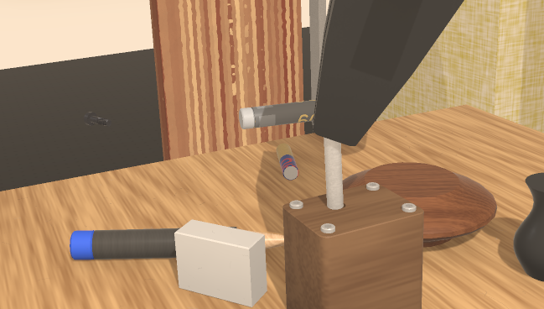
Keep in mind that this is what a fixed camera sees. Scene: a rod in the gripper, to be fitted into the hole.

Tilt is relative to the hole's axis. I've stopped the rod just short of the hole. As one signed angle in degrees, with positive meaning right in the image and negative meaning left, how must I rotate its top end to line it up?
2°
